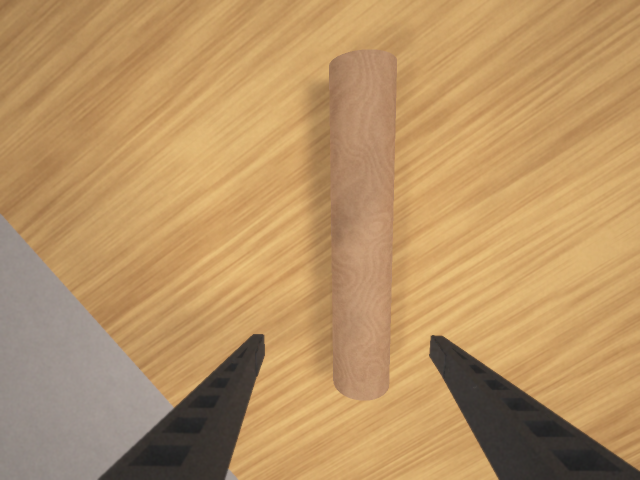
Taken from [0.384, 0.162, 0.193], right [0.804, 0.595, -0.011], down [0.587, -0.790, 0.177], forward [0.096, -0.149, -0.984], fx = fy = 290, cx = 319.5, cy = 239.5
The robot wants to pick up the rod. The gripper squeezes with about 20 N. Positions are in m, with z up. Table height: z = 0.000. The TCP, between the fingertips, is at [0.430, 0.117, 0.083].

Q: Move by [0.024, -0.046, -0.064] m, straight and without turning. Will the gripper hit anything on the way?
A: Yes.
